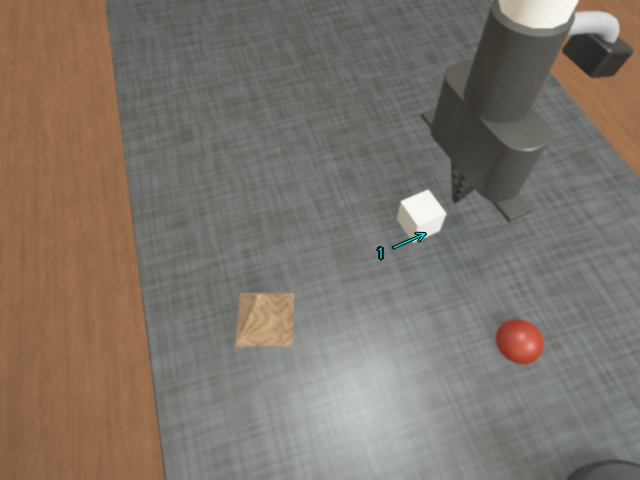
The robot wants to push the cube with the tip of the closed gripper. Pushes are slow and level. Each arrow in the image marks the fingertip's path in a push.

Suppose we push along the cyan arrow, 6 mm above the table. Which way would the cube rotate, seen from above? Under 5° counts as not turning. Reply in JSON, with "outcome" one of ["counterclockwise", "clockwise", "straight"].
{"outcome": "counterclockwise"}
